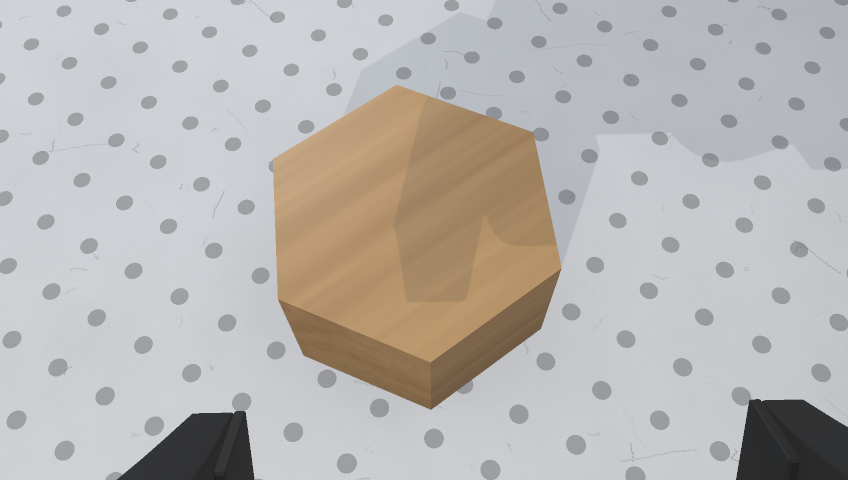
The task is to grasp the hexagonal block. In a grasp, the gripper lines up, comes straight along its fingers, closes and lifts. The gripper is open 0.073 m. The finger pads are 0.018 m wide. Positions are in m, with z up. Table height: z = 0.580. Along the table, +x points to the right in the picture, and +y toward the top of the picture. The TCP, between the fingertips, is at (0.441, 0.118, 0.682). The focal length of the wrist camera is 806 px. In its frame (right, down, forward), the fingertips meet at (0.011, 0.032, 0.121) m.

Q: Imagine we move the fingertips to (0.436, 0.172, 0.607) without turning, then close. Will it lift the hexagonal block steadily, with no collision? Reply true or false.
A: false

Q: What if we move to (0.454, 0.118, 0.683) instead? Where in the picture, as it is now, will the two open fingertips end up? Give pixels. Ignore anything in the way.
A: (340, 454) and (830, 443)

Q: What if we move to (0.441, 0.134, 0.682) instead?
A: (262, 354) and (722, 344)
